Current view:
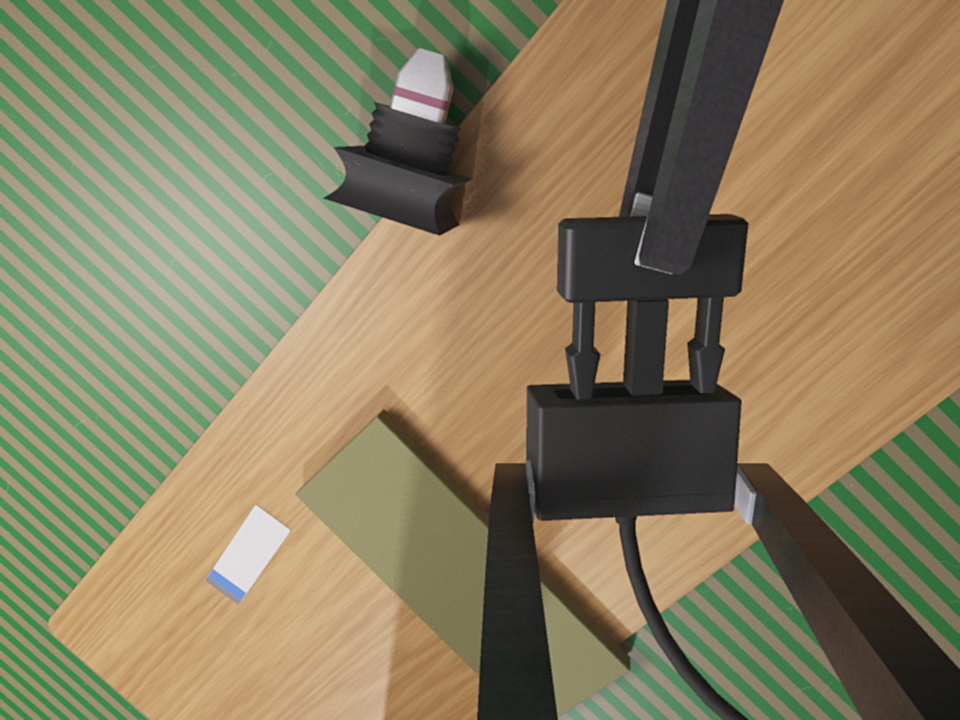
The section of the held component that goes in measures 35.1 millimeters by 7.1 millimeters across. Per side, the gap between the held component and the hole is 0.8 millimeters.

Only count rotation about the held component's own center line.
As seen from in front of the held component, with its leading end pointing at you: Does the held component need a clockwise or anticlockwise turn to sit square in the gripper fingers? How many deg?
Anticlockwise, 1°
